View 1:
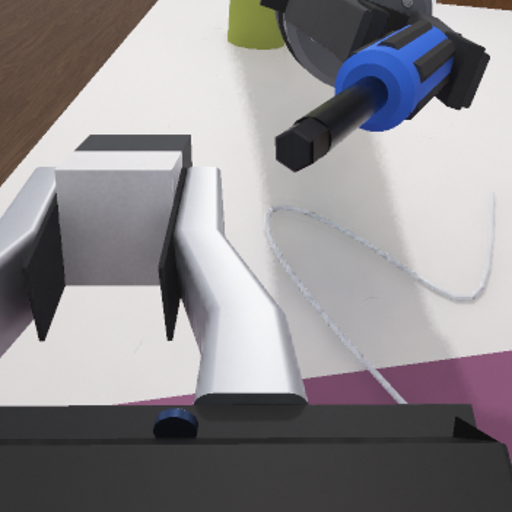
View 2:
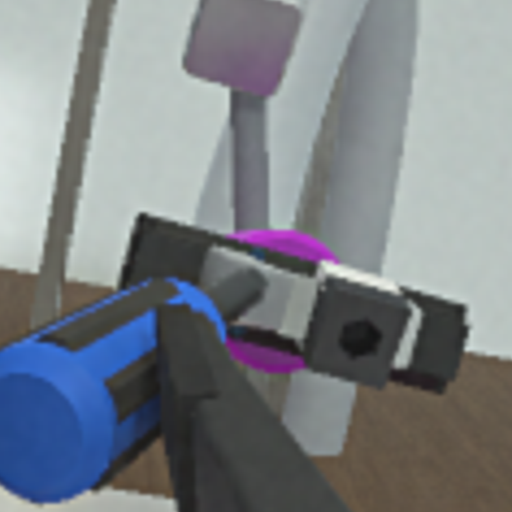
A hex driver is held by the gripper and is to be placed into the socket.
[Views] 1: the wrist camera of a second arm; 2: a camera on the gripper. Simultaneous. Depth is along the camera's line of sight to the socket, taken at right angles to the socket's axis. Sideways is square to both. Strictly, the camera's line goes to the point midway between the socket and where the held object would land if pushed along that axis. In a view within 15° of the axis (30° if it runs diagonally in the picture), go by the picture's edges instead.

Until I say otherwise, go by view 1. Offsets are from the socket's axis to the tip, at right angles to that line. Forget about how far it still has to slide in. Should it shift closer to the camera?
No
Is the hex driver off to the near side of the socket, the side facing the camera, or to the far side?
near
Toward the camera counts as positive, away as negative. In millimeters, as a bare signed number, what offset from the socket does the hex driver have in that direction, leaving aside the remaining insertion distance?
16.2
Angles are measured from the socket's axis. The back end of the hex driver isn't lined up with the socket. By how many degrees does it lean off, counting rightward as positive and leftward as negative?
+19°
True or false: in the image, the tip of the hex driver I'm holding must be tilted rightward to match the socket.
True
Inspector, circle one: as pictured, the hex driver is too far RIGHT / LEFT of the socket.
Right
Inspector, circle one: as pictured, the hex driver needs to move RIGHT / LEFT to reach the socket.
Left
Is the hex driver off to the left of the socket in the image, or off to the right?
It's off to the right.
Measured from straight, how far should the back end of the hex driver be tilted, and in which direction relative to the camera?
9°, away from the camera
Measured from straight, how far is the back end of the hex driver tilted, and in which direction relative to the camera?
9°, toward the camera
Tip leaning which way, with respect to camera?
Away from the camera.
